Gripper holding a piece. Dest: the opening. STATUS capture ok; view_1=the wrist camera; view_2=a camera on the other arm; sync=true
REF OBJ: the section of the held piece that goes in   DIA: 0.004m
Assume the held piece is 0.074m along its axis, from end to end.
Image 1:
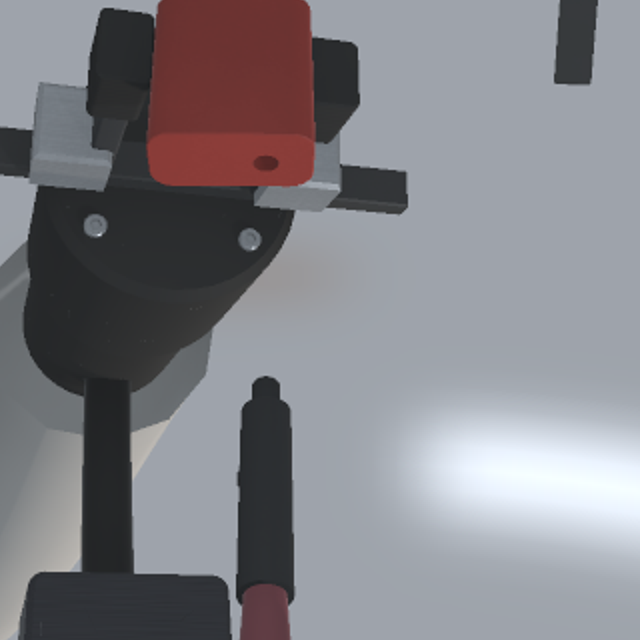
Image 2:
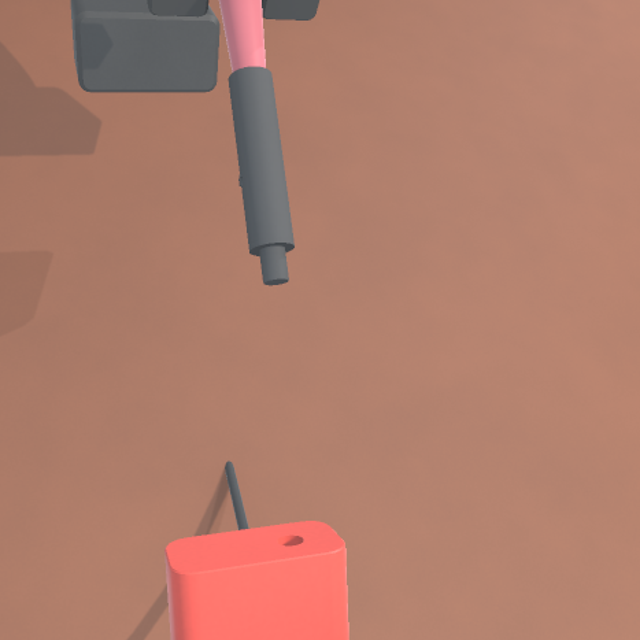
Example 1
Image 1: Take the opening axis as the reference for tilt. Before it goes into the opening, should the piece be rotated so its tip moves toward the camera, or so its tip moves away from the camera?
It should be rotated so its tip moves toward the camera.

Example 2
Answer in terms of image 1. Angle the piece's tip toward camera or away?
toward

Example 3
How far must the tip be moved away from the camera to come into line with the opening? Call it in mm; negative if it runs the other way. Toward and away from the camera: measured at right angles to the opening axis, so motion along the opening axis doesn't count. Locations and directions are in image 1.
1.1

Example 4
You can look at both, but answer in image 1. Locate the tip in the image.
(266, 385)

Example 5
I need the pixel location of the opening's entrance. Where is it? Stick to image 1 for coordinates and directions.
(265, 163)

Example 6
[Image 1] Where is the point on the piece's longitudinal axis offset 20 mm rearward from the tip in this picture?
(265, 502)

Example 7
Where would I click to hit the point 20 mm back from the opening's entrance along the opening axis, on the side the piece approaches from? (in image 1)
(266, 267)

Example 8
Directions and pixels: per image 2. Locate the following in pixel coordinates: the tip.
(276, 282)

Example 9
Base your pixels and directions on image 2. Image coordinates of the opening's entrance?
(290, 540)

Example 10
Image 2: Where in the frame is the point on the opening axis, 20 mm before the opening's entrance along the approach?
(284, 415)

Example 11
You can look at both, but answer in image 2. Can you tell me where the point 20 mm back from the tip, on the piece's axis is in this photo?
(260, 157)

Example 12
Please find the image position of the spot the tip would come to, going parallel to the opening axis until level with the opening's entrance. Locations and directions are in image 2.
(288, 538)

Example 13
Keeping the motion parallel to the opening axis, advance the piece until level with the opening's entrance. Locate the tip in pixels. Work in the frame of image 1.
(266, 159)

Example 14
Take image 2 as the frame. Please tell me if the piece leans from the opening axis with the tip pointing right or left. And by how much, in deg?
4° right

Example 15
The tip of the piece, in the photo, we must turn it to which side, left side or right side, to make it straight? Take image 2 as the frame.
left
